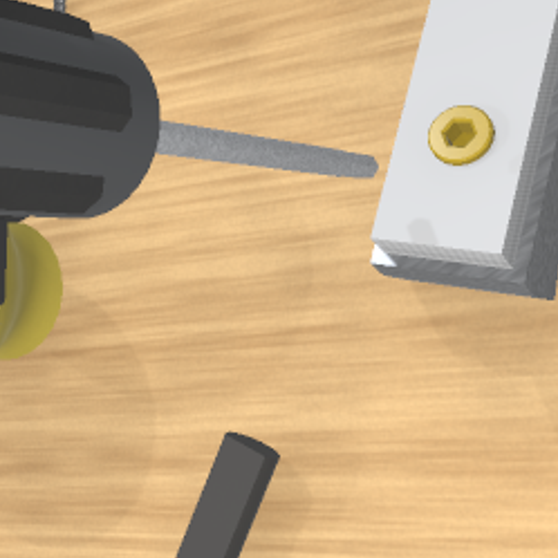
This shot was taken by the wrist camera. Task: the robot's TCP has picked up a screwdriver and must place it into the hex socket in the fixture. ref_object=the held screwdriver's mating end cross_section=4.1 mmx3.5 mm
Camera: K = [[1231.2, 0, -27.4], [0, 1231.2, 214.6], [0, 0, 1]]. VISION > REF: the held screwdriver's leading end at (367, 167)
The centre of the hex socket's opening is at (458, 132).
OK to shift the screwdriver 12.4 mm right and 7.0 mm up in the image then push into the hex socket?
Not yet. Tilt the screwdriver's back end 8° right and 17° up in the image, pivoting on its tip. Twist it 5° clockwise, as seen from its back end. Then make that move, and push it straight in.
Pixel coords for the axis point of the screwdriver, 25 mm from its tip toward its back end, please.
(293, 156)
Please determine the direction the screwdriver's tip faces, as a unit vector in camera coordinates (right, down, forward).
[0.66, 0.03, 0.75]
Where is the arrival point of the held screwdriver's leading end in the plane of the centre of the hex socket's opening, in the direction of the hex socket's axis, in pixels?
(388, 191)
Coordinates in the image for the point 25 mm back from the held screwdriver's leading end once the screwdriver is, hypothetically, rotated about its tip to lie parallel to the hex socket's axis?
(308, 100)
